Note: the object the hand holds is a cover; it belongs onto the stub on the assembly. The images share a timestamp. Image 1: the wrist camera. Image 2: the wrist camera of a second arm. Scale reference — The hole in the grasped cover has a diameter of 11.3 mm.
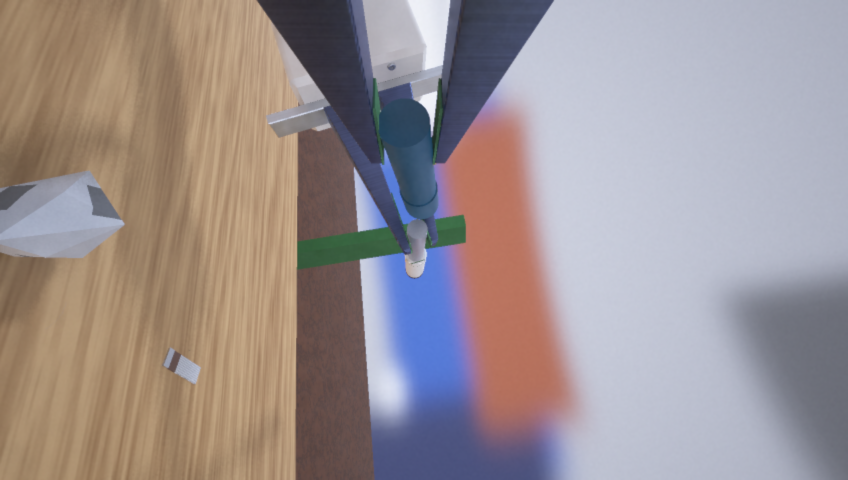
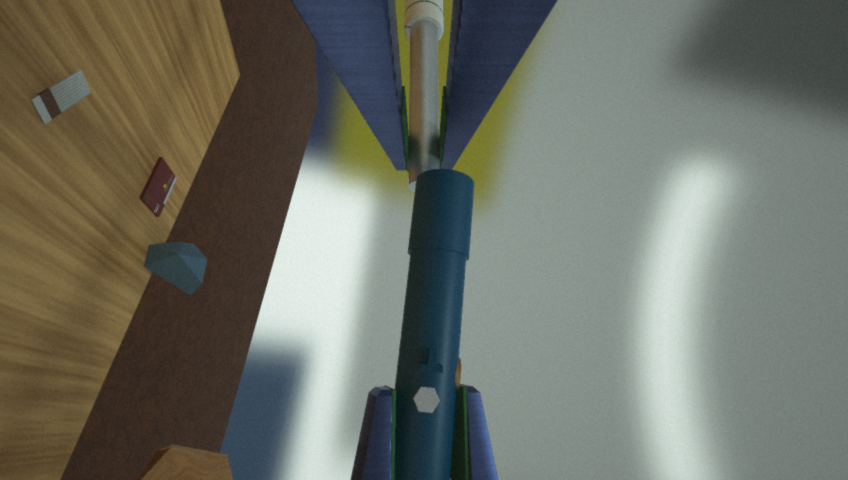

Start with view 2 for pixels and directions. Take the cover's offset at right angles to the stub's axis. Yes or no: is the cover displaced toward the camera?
Yes
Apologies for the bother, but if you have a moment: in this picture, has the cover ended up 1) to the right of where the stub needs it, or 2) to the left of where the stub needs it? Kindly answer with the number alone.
1
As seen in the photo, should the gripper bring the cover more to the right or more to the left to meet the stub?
It should bring it more to the left.
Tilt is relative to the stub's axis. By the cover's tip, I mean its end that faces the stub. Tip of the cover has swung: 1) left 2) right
2
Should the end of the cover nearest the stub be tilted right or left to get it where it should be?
left
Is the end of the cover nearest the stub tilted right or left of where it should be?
right
